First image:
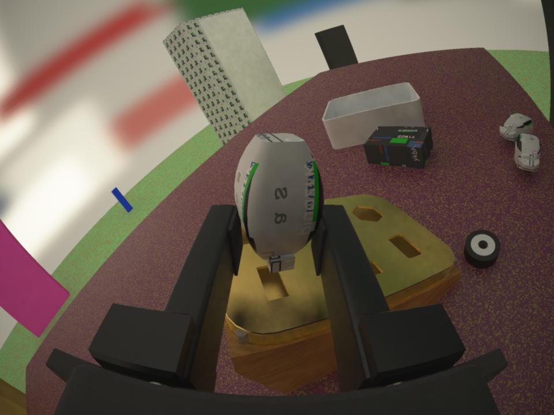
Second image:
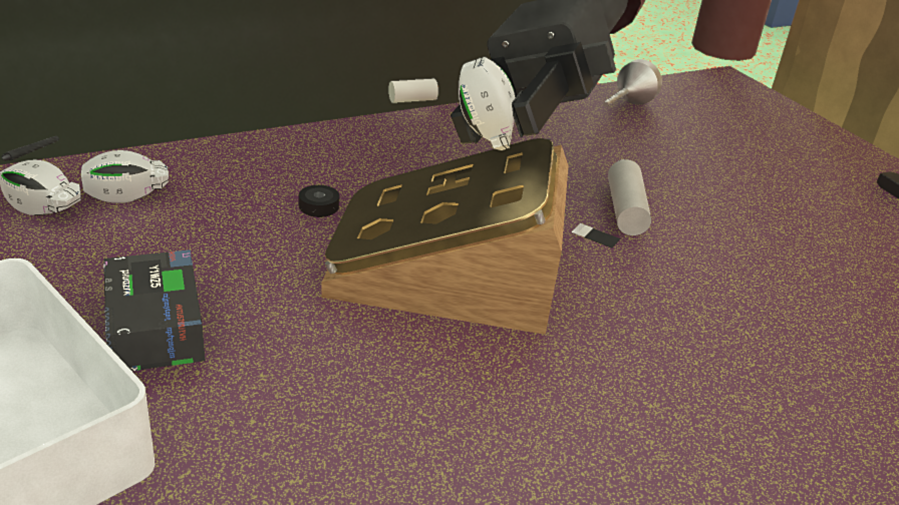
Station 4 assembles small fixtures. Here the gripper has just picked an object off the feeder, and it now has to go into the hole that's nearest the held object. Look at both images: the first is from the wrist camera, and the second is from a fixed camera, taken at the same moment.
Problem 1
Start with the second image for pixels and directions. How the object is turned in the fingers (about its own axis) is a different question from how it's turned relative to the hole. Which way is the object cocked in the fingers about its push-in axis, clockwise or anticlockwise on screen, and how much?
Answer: anticlockwise, 17°
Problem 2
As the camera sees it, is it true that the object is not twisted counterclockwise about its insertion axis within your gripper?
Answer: No
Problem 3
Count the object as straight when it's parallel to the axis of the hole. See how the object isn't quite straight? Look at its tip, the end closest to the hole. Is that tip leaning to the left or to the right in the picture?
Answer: Right
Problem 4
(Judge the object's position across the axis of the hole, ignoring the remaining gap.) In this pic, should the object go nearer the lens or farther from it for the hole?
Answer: Nearer
